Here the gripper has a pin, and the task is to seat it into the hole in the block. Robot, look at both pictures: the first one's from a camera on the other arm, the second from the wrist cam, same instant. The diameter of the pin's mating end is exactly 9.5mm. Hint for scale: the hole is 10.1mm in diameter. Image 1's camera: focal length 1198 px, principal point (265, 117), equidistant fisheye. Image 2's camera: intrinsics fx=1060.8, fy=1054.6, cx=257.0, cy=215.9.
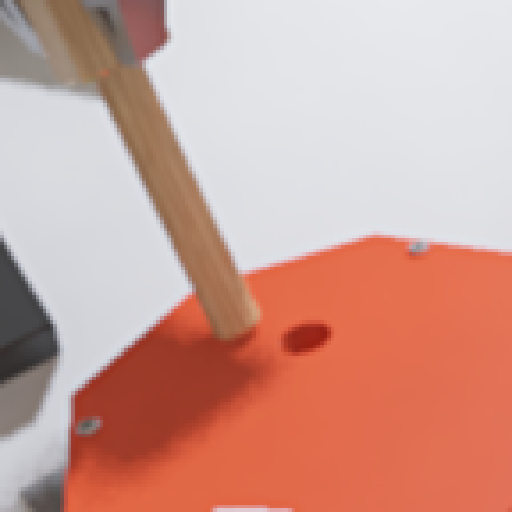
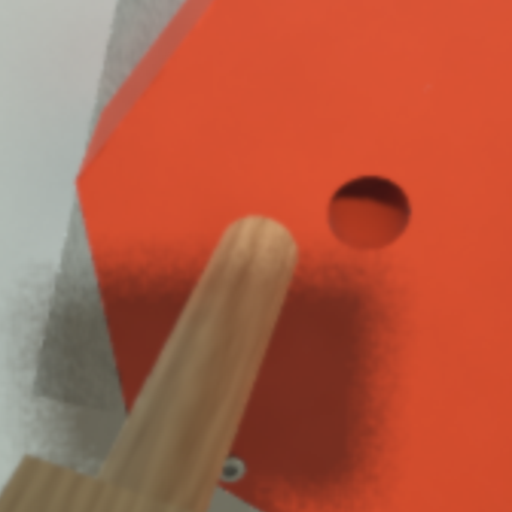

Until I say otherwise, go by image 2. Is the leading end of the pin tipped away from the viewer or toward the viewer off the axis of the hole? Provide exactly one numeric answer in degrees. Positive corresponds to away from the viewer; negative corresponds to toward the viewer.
1
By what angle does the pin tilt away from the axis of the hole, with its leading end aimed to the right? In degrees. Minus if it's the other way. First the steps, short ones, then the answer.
Leading end at (260, 247)
30 mm back along its center line: (198, 388)
If it were straight, that would be at (261, 392)
The difference has a component of 62.2 px to the left
At about 10.44 px/mm, that's 62.2 / 10.44 = 6.0 mm
Its rear end leans asin(6.0 / 30) = 12° that way, so its leading end points to the right
=> 12
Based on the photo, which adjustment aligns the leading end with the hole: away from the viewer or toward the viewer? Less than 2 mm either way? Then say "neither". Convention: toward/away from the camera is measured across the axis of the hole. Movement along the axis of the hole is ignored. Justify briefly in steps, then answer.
Image 2: leading end at (260, 247), hole at (368, 213)
Image 1: leading end at (239, 329), hole at (304, 337)
Let g be the gap along the axis, d the offset away from image 2's camera, and s the offset to the right in image 2
s ≈ -13.4 mm
In image 2 it looks 1.3 mm out along the axis: 0.44 g + 0.89 d + 0.11 s = 1.3
In image 1 it looks 5.0 mm out along the axis: 0.84 g - 0.38 d - 0.4 s = 5.0
Solving: g = 0.8 mm, d = 2.7 mm
=> toward
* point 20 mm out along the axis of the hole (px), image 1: (276, 244)
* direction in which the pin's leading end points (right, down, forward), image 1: [0.39, 0.89, 0.23]
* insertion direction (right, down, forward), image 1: [0.26, 0.89, 0.38]
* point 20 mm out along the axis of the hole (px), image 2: (387, 297)
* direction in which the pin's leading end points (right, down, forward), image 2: [0.20, -0.43, 0.88]
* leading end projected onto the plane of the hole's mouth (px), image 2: (260, 244)
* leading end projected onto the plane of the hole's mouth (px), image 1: (240, 333)
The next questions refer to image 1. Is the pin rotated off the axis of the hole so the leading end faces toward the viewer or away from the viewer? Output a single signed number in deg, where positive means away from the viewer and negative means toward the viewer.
-9
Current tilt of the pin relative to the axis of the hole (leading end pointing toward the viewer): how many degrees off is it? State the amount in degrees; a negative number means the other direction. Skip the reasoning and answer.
9
